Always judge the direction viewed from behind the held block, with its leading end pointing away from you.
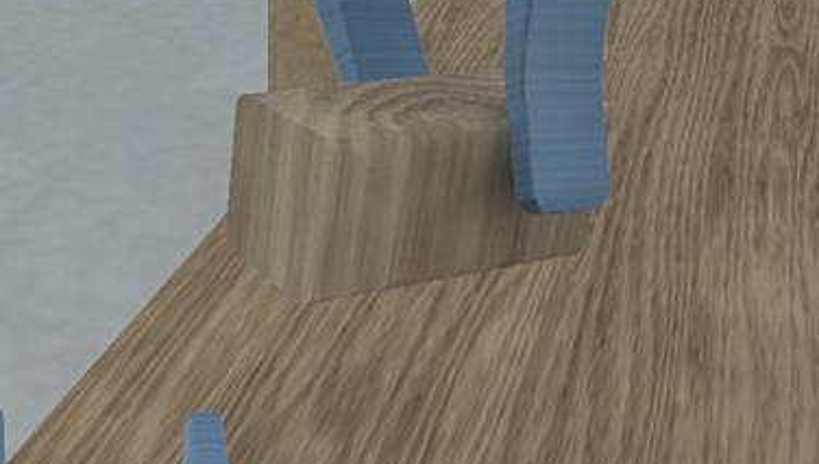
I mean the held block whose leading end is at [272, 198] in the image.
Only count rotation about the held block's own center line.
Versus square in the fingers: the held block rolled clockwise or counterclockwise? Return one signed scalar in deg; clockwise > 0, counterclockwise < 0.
-28.3
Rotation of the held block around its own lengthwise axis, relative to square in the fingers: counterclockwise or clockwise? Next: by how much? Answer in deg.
Counterclockwise, 28.3°
